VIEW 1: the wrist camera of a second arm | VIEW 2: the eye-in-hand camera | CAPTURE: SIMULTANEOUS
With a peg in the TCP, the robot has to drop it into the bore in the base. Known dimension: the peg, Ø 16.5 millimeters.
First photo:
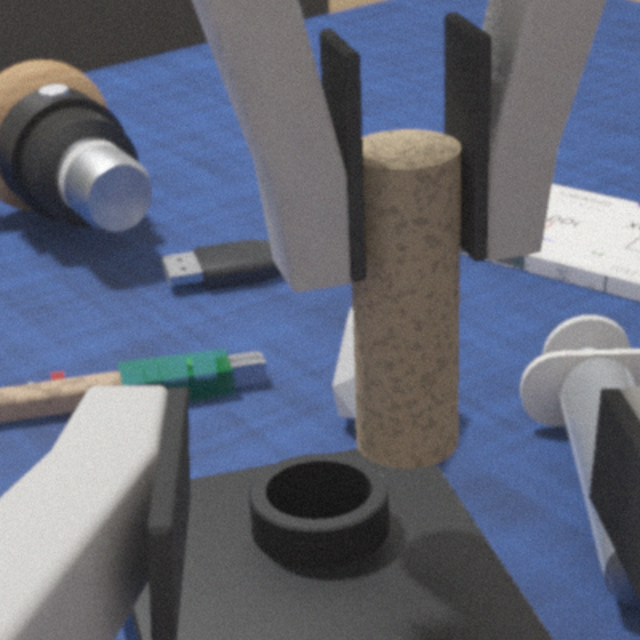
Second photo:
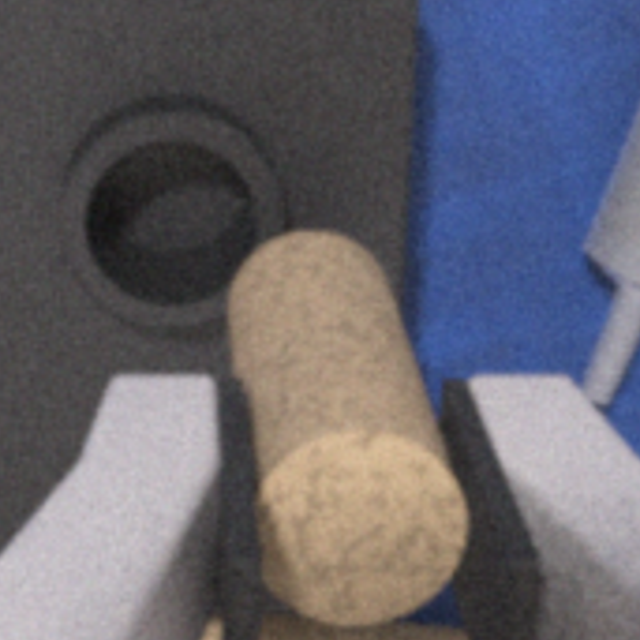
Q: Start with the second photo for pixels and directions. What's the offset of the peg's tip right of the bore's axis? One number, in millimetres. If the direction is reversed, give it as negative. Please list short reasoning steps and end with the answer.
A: Leading end at x=309, y=310, bore at x=171, y=224
Gap along the axis ≈ 10.1 mm
Pushed straight in, it lands at x=302, y=278
Its miss has a component of 124.2 px right
Scale that way ≈ 9.51 px/mm
Offset = 124.2 / 9.51 = 13.1 mm
Answer: 13.1
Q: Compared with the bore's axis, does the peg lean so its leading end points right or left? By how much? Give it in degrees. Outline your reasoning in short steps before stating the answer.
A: Leading end at x=309, y=310
30 mm back along its center line: x=335, y=427
If it were straight, that would be at x=335, y=427
The difference has a component of 0.0 px left
At about 11.64 px/mm, that's 0.0 / 11.64 = 0.0 mm
Its back end leans asin(0.0 / 30) = 0° that way
Answer: 0°
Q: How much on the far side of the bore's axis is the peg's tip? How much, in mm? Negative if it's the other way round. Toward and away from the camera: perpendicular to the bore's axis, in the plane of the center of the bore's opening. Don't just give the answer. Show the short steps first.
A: The second photo: leading end at x=309, y=310, bore at x=171, y=224
The first photo: leading end at x=407, y=441, bore at x=318, y=489
Let g be the gap along the axis, d the offset away from the second photo's camera, and s the offset to the right in the second photo
s ≈ 13.1 mm
In the second photo it looks 8.8 mm out along the axis: 0.29 g + 0.95 d - 0.11 s = 8.8
In the first photo it looks 7.1 mm out along the axis: 0.83 g - 0.51 d + 0.2 s = 7.1
Solving: g = 10.1 mm, d = 7.7 mm
Answer: 7.7
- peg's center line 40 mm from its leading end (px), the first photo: x=404, y=213
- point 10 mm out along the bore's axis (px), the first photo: x=315, y=438
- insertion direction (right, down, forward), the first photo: [0.07, 0.85, 0.52]
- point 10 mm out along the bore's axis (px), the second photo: x=171, y=254
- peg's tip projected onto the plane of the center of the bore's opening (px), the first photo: x=407, y=492
